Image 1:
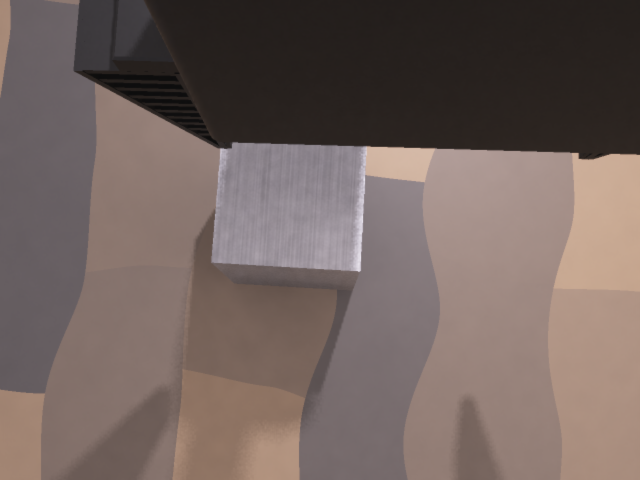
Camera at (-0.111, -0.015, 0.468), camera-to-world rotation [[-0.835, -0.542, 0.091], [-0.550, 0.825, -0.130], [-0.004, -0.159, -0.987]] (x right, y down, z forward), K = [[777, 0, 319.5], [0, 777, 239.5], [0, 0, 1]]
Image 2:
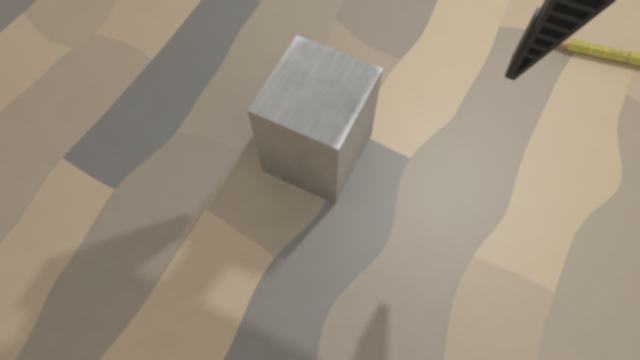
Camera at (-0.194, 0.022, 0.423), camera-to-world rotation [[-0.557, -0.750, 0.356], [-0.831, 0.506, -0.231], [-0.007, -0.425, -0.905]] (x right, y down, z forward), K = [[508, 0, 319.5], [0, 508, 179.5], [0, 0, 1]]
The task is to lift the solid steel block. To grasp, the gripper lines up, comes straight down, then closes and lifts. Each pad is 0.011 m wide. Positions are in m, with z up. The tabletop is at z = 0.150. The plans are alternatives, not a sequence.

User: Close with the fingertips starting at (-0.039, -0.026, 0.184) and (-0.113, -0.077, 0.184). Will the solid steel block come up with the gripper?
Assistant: Yes.

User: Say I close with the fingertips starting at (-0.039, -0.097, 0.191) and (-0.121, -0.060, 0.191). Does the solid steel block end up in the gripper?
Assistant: No

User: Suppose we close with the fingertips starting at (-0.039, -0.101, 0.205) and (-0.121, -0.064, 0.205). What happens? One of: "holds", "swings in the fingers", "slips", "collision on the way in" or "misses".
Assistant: slips

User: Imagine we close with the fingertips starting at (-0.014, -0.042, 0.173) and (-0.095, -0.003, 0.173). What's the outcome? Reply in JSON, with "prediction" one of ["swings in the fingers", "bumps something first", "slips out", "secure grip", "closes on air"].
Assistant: {"prediction": "slips out"}
